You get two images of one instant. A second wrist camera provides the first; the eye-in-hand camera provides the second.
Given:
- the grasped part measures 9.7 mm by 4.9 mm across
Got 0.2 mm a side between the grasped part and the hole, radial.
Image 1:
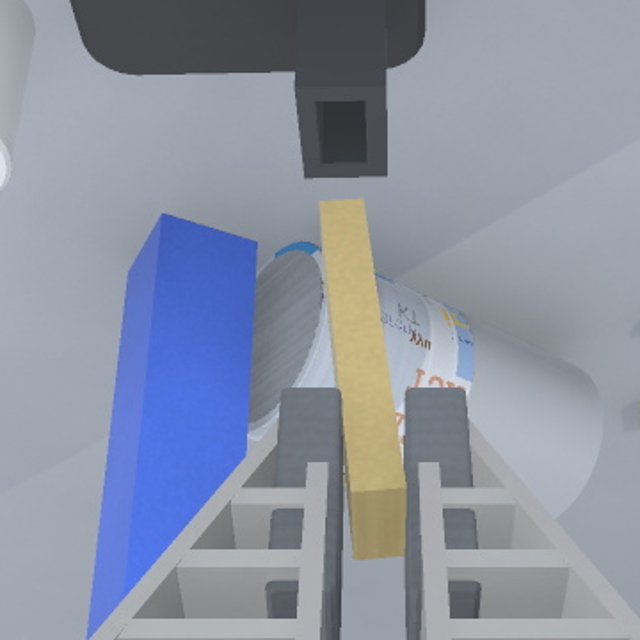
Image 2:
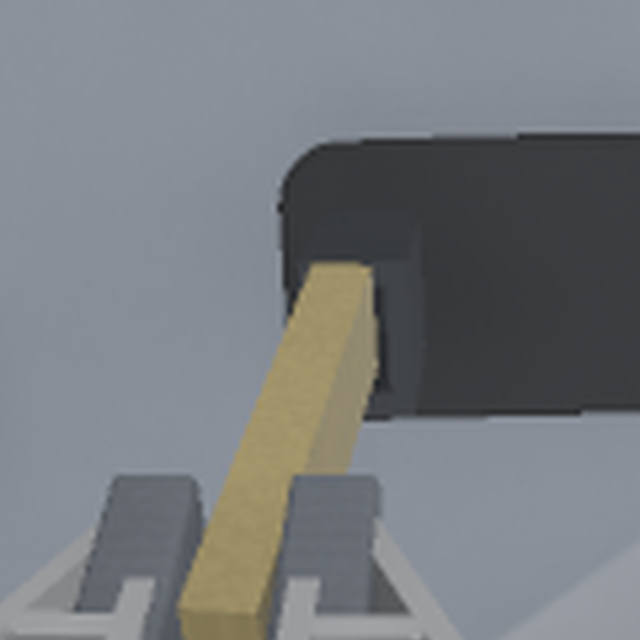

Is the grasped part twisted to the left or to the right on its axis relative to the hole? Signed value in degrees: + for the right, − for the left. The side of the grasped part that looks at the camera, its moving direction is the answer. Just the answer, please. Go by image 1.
2

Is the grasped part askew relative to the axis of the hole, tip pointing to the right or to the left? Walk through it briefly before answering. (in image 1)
Tip at [342, 235]
30 mm back along its center line: [366, 422]
If it were straight, that would be at [339, 467]
The difference has a component of 25.4 px to the right
At about 9.97 px/mm, that's 25.4 / 9.97 = 2.5 mm
Its tail end leans asin(2.5 / 30) = 5° that way, so its tip points to the left
Final answer: Left

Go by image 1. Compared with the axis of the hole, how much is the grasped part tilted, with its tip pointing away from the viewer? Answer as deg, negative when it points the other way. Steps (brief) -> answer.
If it were straight, the grasped part would be seen about 52° from end-on
It's seen about 38° from end-on
Its tail end leans 52 - 38 = 14° toward the viewer, so its tip points away from the viewer
Final answer: 14

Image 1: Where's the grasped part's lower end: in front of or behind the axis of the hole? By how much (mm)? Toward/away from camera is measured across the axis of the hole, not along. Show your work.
Image 1: tip at [342, 235], hole at [343, 134]
Image 2: tip at [345, 316], hole at [356, 341]
Let g be the gap along the axis, d the offset away from image 1's camera, and s the offset to the right in image 1
s ≈ 0.1 mm
In image 1 it looks 11.1 mm out along the axis: 0.74 g + 0.68 d = 11.1
In image 2 it looks -1.8 mm out along the axis: 0.3 g - 0.92 d + 0.26 s = -1.8
Solving: g = 10.1 mm, d = 5.3 mm
Final answer: 5.3 mm behind
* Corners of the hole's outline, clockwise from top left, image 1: [317, 103], [364, 102], [367, 163], [322, 164]
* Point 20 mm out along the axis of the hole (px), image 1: [341, 276]
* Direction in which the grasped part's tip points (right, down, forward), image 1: [-0.09, -0.73, 0.68]
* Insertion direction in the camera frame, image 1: [0.00, -0.88, 0.48]
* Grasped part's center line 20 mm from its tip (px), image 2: [298, 454]
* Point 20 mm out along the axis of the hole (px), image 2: [335, 414]
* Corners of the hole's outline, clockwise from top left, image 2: [324, 289], [383, 287], [388, 393], [331, 395]
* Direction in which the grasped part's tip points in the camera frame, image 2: [0.10, -0.56, 0.82]
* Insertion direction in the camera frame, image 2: [0.01, -0.34, 0.94]
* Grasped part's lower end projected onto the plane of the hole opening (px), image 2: [356, 285]
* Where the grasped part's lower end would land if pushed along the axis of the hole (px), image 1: [343, 165]
